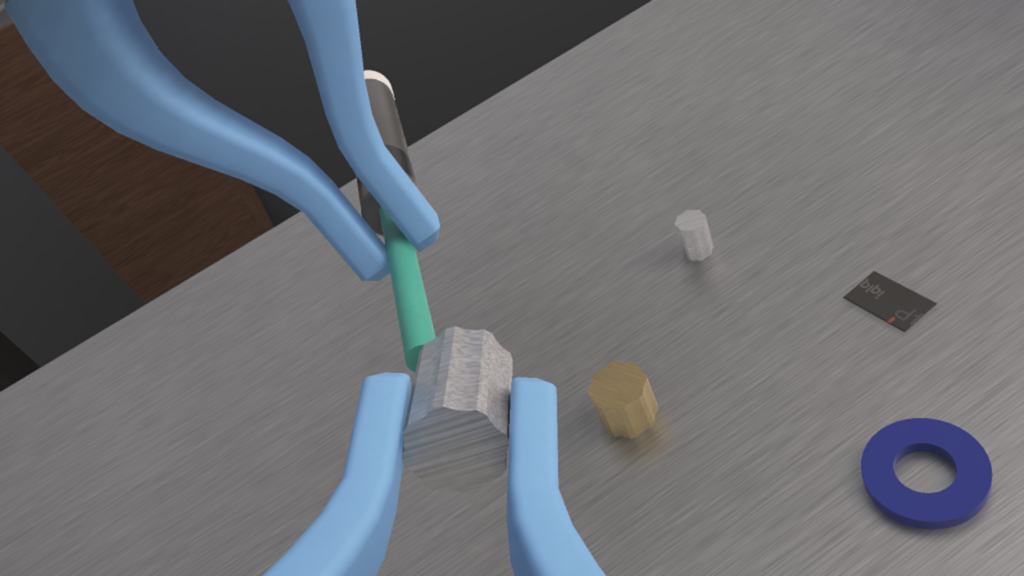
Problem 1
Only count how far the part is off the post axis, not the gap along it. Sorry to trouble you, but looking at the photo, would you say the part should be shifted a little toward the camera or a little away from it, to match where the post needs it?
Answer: toward
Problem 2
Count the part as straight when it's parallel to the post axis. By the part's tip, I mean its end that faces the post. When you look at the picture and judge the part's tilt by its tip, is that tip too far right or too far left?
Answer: The tip is too far right.
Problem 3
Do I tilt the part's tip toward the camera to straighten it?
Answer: Yes.
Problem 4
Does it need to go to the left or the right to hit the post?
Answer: left
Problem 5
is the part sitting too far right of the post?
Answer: yes
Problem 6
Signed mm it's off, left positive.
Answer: -5.8 mm
